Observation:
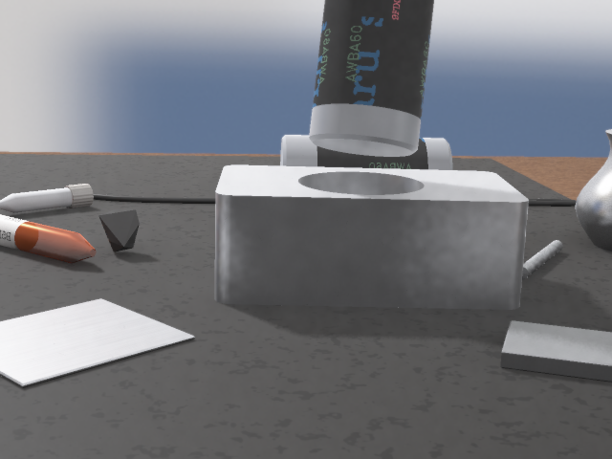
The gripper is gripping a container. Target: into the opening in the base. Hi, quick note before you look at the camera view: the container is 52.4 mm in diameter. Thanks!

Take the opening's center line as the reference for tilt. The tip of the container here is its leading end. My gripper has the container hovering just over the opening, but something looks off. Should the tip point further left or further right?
Further right.
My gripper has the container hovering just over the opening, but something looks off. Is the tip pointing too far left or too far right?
Too far left.
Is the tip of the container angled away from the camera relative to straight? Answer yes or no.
no
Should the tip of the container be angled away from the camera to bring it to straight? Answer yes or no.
yes
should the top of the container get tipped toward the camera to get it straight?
yes
